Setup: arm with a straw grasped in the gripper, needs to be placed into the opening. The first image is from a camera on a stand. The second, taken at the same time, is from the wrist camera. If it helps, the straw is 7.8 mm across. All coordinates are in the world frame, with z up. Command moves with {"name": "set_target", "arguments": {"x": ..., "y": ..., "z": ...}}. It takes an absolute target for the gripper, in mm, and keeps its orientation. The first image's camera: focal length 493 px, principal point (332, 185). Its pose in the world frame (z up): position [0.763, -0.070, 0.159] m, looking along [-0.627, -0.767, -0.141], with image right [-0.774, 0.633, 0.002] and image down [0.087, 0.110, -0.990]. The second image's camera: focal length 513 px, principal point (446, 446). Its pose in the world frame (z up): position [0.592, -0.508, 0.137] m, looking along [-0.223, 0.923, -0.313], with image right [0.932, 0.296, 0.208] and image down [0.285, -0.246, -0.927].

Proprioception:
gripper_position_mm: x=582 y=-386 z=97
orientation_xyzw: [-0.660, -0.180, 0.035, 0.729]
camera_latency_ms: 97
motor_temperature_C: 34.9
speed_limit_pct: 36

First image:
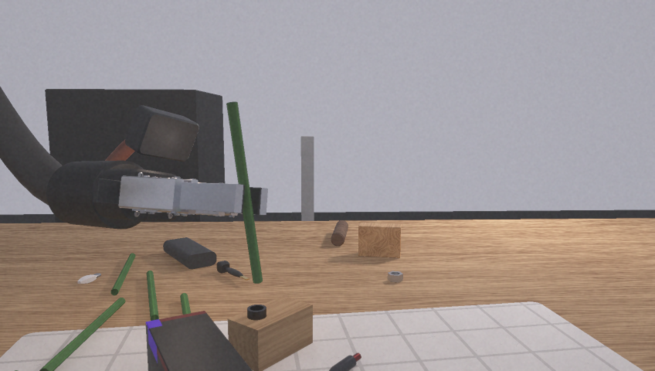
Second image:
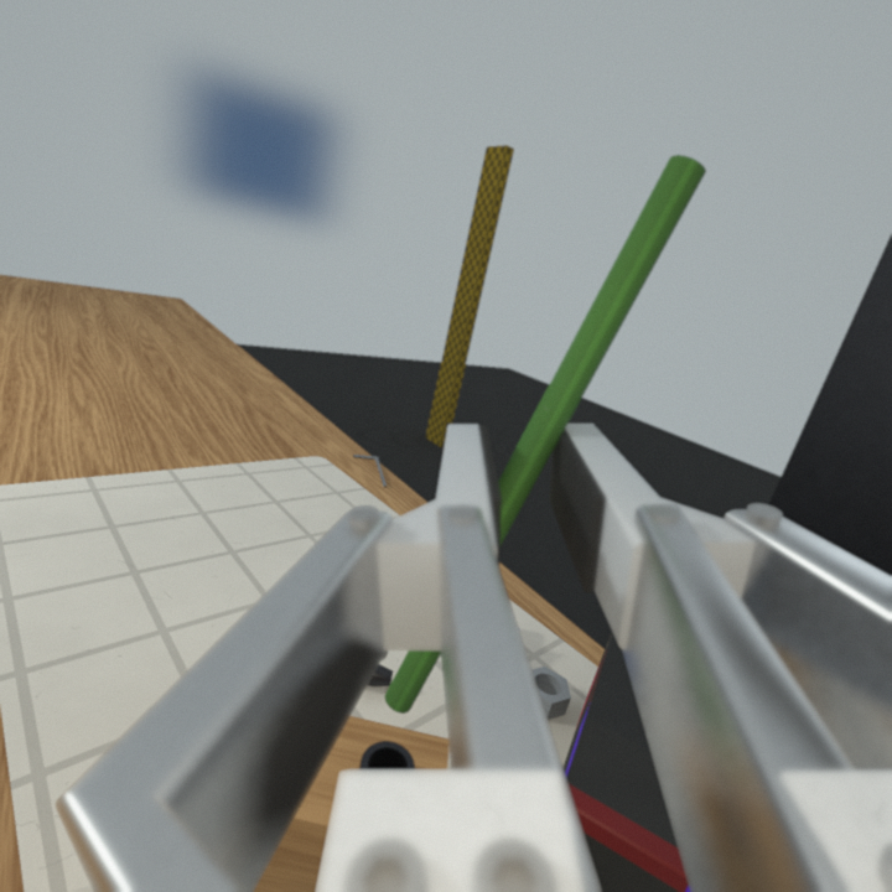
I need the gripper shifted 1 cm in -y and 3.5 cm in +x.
{"name": "set_target", "arguments": {"x": 617, "y": -396, "z": 97}}
